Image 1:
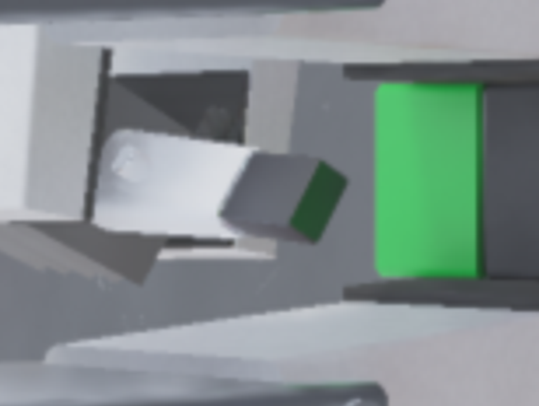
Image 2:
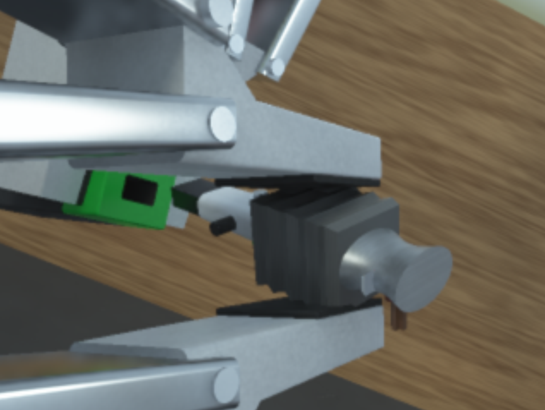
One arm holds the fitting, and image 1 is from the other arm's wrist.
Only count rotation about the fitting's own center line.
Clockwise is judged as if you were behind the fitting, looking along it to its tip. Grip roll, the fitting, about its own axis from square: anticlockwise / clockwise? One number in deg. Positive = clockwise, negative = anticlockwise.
-17.7
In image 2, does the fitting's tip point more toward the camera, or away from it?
Away
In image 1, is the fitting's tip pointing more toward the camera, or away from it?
Toward
